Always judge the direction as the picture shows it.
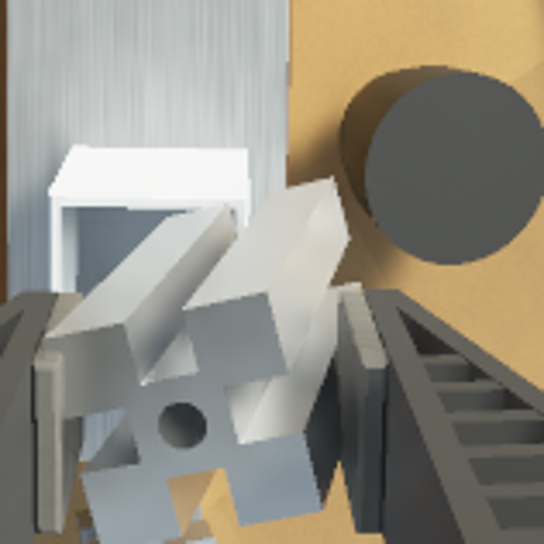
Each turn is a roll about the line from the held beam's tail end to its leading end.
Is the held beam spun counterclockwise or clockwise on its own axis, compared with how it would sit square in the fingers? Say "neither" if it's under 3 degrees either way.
Counterclockwise
